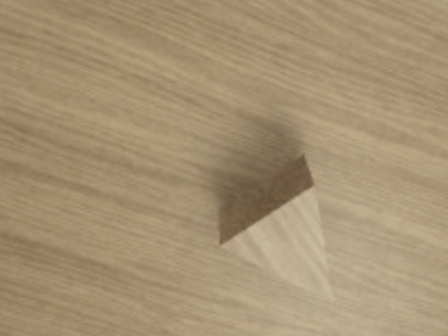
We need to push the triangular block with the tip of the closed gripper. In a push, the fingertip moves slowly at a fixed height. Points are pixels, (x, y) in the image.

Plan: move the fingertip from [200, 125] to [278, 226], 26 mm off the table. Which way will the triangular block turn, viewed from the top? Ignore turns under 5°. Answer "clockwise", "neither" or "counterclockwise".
neither
